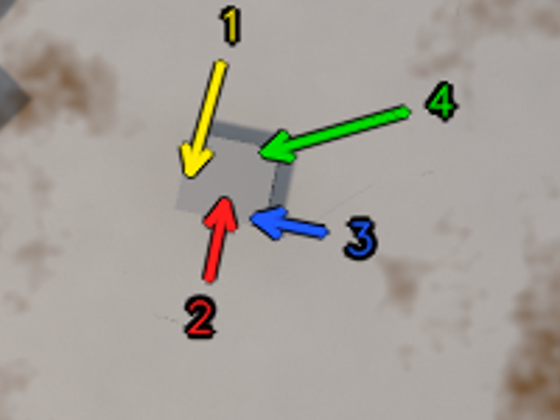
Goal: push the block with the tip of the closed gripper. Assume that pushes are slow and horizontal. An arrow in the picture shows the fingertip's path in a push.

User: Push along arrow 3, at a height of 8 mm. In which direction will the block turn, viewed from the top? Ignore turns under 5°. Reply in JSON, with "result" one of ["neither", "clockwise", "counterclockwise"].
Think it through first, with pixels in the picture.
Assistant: The push goes from (322, 232) to (257, 218).
In the picture, it goes mostly left.
The center of mass is at (229, 179).
The push's line passes below the center of mass.
Pushing left, below the center of mass, turns it clockwise.
Answer: {"result": "clockwise"}
